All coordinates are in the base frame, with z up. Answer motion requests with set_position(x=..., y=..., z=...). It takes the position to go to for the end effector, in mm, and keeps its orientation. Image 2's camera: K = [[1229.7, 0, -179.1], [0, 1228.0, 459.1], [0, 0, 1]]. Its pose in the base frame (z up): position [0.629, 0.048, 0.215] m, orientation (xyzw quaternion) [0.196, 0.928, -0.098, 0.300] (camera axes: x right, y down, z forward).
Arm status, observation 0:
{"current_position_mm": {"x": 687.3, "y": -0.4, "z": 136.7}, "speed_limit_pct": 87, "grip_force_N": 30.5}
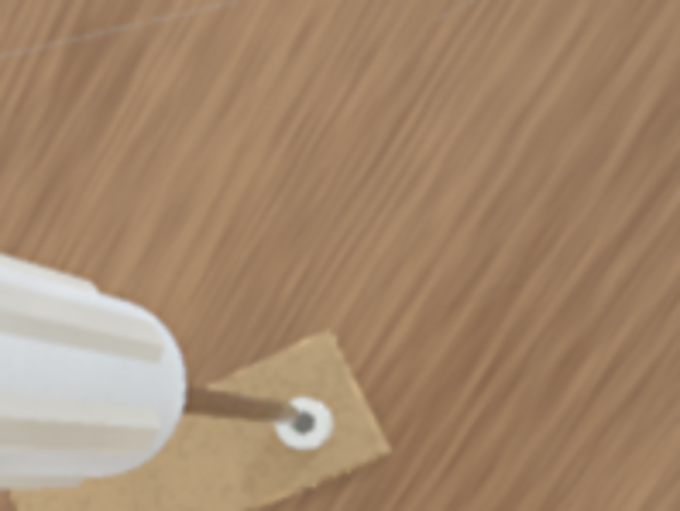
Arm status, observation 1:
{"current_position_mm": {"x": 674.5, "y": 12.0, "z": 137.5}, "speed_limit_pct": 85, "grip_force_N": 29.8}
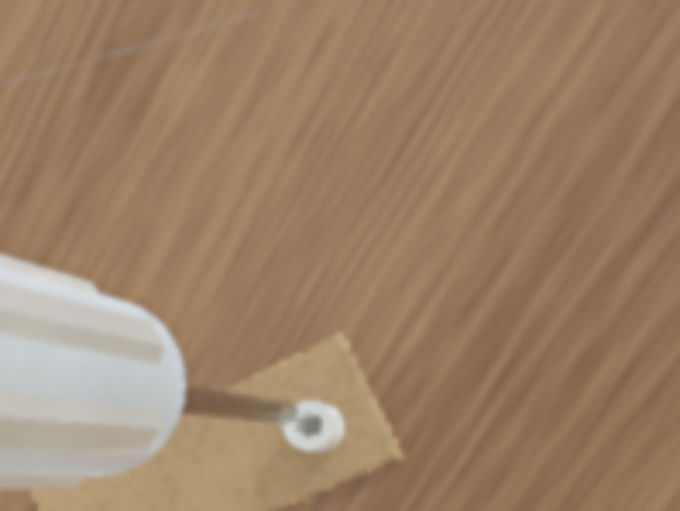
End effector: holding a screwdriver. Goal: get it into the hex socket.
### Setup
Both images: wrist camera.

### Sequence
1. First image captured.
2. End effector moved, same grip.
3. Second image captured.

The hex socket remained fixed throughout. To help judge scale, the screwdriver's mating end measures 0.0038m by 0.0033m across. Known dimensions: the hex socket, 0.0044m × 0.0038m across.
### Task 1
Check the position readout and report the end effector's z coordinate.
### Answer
137.5

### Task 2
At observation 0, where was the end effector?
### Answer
{"x": 687.3, "y": -0.4, "z": 136.7}
